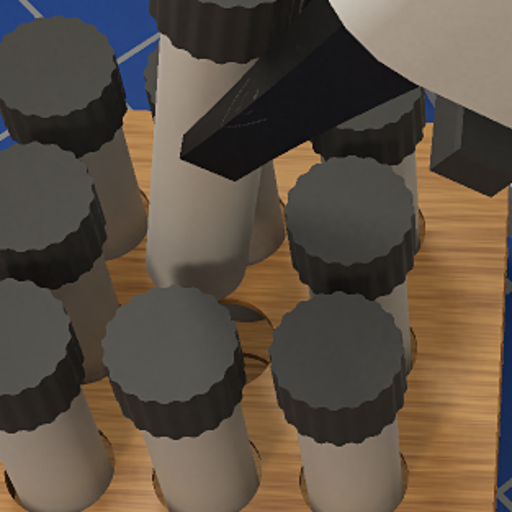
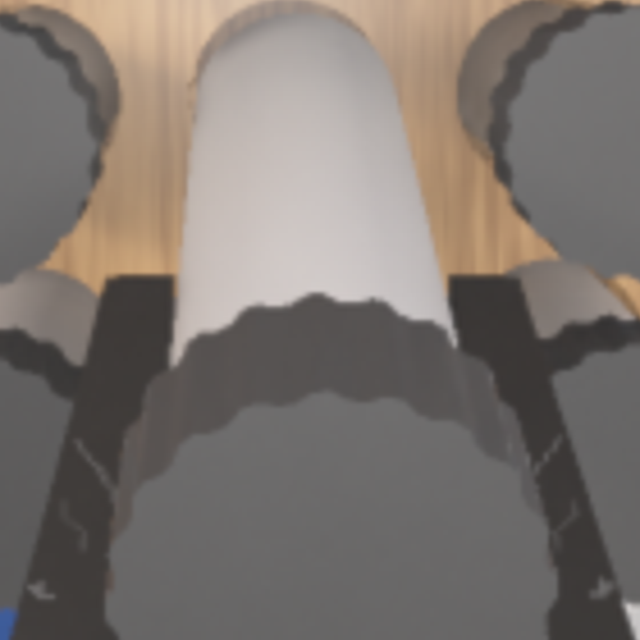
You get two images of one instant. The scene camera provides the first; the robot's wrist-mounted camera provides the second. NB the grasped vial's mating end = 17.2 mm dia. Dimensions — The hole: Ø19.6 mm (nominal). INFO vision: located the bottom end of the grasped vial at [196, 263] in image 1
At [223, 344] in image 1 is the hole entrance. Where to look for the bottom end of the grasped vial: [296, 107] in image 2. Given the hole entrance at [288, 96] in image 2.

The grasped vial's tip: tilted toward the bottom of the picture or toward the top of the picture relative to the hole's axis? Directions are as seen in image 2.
Up

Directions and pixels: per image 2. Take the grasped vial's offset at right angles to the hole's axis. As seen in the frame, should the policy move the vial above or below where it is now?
Below

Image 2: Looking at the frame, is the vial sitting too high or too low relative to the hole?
Too high
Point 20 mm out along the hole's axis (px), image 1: [210, 290]
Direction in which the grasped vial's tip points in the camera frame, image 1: [-0.22, 0.46, 0.86]
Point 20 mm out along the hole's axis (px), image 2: [292, 114]
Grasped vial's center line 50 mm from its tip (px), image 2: [311, 313]
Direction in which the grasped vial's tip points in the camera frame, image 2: [0.00, -0.35, 0.94]
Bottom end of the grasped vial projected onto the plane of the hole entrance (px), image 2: [289, 82]
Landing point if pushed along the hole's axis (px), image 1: [215, 343]

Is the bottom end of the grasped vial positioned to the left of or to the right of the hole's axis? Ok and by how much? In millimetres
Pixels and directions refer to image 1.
Left, 1 mm
